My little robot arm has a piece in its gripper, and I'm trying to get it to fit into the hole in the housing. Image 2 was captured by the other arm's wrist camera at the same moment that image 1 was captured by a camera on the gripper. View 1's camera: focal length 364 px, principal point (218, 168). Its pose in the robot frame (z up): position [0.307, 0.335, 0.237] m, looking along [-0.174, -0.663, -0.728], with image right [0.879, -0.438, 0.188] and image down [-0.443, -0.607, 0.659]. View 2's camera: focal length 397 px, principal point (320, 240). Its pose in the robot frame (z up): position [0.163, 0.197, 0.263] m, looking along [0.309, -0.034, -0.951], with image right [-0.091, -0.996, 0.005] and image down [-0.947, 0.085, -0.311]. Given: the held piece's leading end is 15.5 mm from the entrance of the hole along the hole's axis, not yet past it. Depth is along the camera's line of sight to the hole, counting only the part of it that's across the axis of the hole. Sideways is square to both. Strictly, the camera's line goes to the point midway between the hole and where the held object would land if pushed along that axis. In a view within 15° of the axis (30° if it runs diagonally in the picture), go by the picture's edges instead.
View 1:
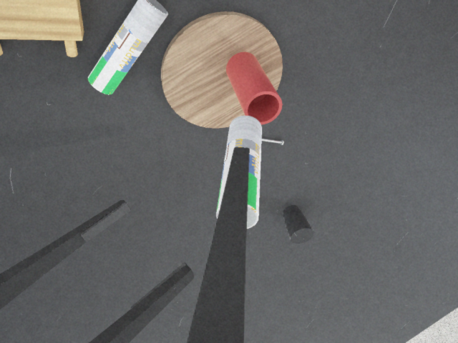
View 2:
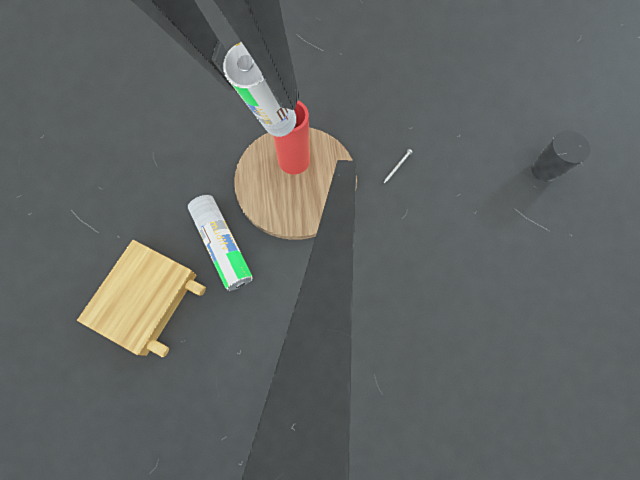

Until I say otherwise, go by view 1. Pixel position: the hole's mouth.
(263, 108)
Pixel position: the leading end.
(245, 128)
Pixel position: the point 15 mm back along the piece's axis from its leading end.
(244, 145)
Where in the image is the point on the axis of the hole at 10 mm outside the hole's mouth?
(268, 117)
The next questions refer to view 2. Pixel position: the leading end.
(279, 120)
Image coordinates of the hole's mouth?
(289, 115)
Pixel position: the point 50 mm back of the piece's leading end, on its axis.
(256, 80)
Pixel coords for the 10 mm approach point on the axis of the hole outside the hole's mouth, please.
(287, 104)
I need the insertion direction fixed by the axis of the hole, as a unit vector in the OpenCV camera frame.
[-0.01, 0.31, 0.95]
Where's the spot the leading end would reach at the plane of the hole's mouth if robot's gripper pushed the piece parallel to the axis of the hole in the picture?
(282, 136)
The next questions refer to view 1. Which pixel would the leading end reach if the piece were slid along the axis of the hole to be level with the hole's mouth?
(239, 113)
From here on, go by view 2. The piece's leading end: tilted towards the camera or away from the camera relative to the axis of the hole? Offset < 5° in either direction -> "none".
away
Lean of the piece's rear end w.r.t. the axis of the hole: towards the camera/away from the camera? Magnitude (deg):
towards, 15°
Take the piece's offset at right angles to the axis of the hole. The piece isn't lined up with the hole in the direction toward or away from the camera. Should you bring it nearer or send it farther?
Farther
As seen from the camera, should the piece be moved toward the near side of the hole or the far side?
far
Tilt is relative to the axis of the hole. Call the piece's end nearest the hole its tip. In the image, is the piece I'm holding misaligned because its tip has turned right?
Yes
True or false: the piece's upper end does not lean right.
true
